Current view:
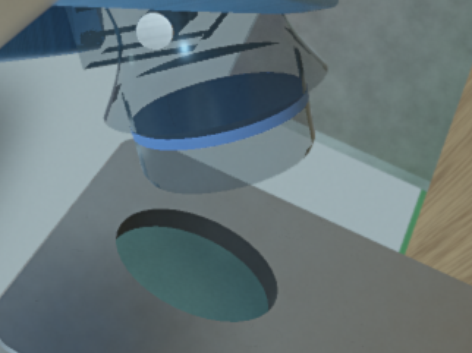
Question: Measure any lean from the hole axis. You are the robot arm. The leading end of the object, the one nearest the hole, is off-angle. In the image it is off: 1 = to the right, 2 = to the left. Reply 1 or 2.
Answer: 1
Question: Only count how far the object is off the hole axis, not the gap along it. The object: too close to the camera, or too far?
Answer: Too far
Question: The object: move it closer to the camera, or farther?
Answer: Closer
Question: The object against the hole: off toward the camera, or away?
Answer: away
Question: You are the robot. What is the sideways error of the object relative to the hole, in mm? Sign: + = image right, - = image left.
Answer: -2 mm
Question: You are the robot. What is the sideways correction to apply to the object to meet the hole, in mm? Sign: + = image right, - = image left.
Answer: +2 mm
